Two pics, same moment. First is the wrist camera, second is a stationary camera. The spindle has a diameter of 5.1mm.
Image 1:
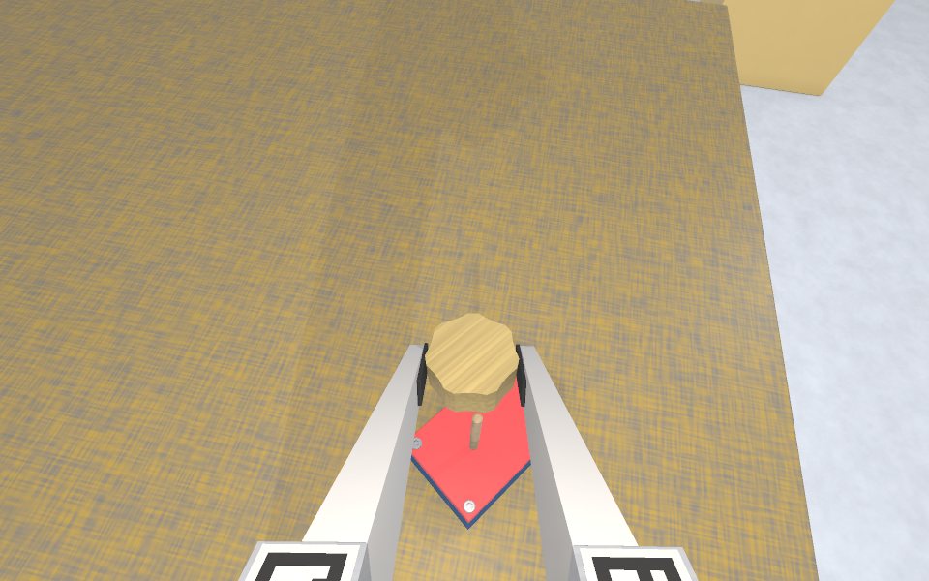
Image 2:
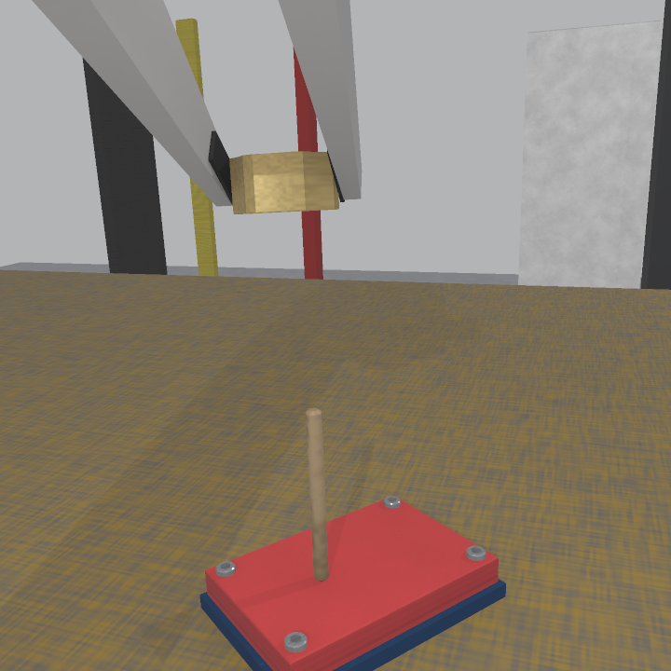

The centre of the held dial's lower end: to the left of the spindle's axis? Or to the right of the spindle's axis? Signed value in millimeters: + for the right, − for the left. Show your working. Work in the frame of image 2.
Leading end at [287, 211], spindle at [313, 409]
Gap along the axis ≈ 61.9 mm
Pushed straight on, it lands at [298, 411]
Its miss has a component of 14.7 px to the left
Scale that way ≈ 3.17 px/mm
Offset = 14.7 / 3.17 = 4.6 mm
Final answer: -4.6
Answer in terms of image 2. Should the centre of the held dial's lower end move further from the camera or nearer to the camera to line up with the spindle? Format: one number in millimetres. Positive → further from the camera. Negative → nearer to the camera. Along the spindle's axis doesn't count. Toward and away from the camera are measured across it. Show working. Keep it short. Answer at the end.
Image 2: leading end at [287, 211], spindle at [313, 409]
Image 1: leading end at [471, 373], spindle at [477, 417]
Let g be the gap along the axis, d the offset away from image 2's camera, and s the offset to the right in image 2
s ≈ -4.6 mm
In image 2 it looks 57.5 mm out along the axis: 0.93 g + 0.37 d = 57.5
In image 1 it looks 14.9 mm out along the axis: 0.27 g + 0.91 d + 0.32 s = 14.9
Solving: g = 62.0 mm, d = -0.4 mm
Final answer: 0.4
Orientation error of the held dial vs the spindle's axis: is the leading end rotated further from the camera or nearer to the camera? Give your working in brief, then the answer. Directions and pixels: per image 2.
If it were straight, the held dial would be seen about 85° from end-on
It's seen about 90° from end-on
Its tail end leans 90 - 85 = 5° further from the camera, so its leading end points nearer to the camera
Final answer: nearer
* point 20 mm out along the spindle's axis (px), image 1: [479, 404]
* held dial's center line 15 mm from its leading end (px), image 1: [472, 353]
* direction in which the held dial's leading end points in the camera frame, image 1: [0.00, 0.58, 0.81]
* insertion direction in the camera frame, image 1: [-0.03, 0.51, 0.86]
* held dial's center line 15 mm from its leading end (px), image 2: [284, 158]
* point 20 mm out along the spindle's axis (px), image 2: [310, 349]
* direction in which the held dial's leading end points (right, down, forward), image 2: [0.05, 0.98, 0.19]
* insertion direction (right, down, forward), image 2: [0.04, 0.96, 0.27]
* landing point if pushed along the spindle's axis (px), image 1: [468, 420]
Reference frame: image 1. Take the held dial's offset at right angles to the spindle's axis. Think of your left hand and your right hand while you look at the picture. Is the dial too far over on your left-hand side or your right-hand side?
It's too far over on the left-hand side.
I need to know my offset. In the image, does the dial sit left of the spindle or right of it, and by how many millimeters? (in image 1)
Left of it, 4.3 mm
